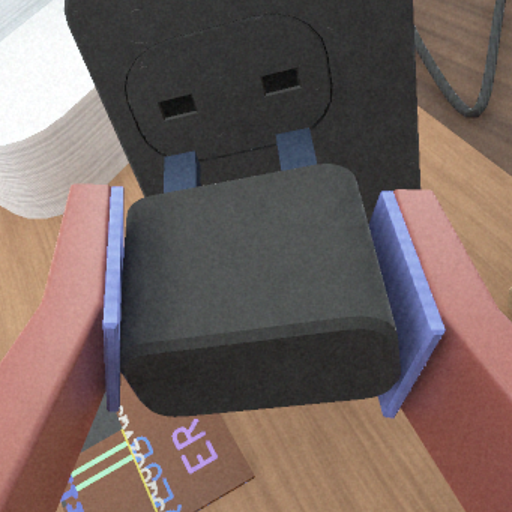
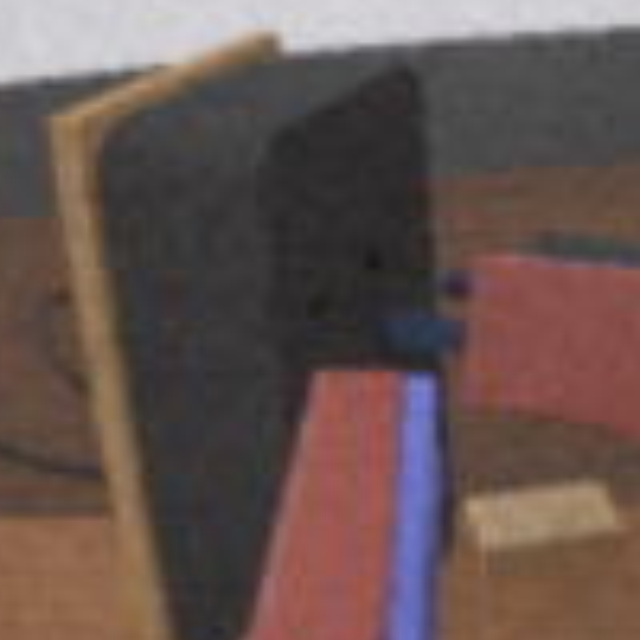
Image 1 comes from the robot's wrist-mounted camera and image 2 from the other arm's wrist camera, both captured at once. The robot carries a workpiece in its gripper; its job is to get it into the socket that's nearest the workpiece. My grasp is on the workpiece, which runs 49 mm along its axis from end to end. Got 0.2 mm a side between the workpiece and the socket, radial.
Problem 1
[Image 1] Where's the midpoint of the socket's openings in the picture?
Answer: [228, 95]
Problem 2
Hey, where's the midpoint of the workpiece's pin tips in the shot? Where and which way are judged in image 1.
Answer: [236, 148]
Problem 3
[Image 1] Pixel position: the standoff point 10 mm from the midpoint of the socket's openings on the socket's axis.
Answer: [232, 125]
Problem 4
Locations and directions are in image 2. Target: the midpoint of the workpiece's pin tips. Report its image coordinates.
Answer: [420, 302]
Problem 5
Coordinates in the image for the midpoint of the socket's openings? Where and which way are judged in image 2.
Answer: [348, 284]
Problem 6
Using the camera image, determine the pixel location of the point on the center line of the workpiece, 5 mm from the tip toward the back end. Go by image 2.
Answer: [445, 306]
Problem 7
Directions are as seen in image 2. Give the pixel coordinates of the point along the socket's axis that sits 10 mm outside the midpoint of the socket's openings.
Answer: [396, 289]
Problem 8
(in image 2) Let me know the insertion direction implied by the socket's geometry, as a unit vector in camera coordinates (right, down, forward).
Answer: [-0.91, -0.12, 0.39]
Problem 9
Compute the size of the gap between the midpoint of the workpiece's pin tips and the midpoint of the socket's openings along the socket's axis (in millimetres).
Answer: 14.8 mm
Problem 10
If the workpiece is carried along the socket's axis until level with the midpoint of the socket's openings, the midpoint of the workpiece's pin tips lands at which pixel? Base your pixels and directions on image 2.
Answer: [349, 294]
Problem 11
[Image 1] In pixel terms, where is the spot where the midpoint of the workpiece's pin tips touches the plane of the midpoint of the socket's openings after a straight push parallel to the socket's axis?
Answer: [230, 102]
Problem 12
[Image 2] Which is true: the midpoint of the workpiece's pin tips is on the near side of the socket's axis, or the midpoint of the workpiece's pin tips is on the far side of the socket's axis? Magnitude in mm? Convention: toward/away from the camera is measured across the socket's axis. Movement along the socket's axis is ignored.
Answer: far side, 0.7 mm
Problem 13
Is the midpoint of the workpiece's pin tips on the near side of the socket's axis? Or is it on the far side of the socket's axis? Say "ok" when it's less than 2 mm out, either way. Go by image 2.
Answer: ok
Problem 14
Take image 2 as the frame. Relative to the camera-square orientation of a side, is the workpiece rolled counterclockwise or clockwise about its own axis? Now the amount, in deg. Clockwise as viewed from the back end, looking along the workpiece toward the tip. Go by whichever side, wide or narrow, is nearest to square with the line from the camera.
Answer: counterclockwise, 25 degrees
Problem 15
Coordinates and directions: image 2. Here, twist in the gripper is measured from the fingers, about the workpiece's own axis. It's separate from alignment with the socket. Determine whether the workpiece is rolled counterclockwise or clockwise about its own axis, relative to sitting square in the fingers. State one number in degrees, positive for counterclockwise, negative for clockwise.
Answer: 18
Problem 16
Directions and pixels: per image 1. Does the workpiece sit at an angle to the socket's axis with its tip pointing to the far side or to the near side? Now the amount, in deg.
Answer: near side, 1 degree
